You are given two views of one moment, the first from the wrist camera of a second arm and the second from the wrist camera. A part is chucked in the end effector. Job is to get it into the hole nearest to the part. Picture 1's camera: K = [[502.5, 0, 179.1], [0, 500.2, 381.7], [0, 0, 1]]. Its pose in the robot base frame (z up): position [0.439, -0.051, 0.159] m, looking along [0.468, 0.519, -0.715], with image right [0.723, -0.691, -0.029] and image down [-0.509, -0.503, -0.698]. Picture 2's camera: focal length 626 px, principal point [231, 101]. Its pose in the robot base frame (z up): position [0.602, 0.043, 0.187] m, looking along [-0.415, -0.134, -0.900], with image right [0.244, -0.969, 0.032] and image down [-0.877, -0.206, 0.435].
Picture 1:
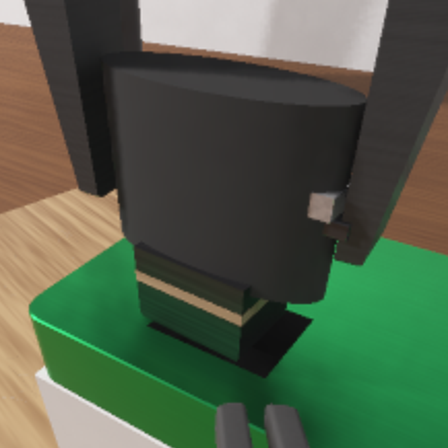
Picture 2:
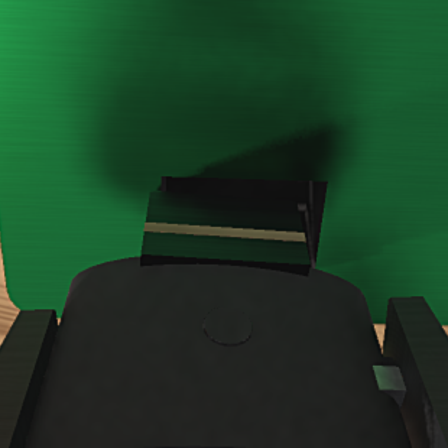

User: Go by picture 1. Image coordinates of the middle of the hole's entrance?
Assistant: [230, 322]

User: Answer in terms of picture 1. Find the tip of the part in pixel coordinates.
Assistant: [212, 317]

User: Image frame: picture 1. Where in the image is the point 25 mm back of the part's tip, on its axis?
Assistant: [214, 232]

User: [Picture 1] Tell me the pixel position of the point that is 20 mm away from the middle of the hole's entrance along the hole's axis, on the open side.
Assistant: [234, 257]

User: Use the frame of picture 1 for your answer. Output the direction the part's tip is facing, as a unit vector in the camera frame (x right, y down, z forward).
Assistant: [0.03, 0.70, 0.72]

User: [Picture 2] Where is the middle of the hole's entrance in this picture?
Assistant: [241, 229]

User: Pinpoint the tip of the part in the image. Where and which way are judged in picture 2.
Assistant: [218, 235]

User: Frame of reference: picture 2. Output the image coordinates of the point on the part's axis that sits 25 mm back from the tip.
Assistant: [220, 319]

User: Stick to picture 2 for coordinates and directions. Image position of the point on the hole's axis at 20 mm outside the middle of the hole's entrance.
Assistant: [245, 293]

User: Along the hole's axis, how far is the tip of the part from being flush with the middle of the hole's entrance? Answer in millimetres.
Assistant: 0.6 mm

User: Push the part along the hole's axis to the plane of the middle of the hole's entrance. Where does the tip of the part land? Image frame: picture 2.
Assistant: [218, 233]

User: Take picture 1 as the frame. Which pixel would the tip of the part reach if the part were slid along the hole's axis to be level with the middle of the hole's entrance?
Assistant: [212, 318]

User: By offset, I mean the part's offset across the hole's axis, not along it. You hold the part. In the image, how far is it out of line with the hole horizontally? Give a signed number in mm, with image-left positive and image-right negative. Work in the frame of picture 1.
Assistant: +4.9 mm

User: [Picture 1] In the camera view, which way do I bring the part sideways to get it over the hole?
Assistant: To the right

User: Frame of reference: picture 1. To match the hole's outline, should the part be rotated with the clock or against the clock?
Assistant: against

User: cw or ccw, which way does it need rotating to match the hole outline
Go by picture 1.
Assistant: ccw

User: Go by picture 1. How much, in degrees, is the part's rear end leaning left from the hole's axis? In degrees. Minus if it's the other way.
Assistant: 0.0

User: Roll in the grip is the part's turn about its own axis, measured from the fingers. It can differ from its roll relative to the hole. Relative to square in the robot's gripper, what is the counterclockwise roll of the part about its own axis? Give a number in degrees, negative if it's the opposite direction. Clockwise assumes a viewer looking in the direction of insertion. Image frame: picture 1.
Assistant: -6.9

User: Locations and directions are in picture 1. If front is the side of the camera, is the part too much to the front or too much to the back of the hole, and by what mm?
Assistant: Too much to the back, 1.4 mm.

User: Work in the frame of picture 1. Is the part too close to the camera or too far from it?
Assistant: Too far

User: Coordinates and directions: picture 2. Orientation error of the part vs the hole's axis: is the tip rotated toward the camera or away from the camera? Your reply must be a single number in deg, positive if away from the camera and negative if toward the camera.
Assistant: 0.0
